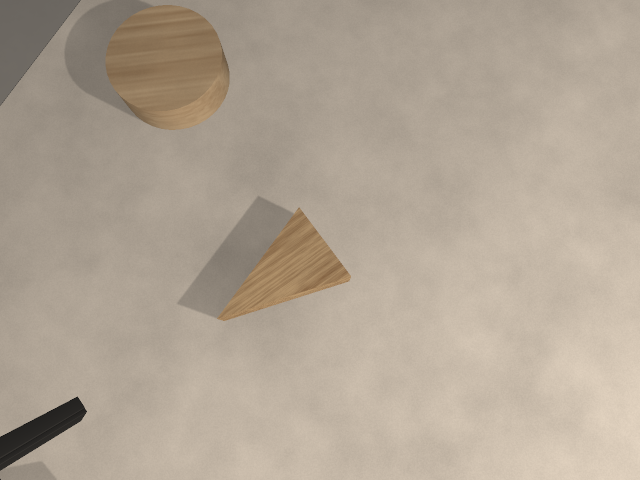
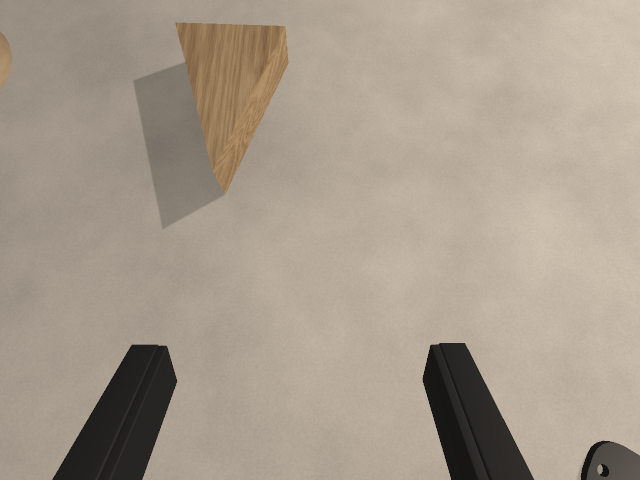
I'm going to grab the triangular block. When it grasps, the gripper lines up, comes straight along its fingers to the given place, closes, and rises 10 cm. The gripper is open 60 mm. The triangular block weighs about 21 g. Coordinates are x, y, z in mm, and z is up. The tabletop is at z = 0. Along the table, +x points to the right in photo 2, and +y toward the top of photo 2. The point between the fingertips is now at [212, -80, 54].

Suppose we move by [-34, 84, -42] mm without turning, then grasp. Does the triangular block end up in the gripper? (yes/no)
yes

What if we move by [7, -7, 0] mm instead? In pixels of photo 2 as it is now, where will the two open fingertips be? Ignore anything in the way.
[198, 396] and [456, 394]

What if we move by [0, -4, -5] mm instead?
[178, 377] and [420, 376]

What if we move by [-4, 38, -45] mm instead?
[216, 257] and [374, 257]
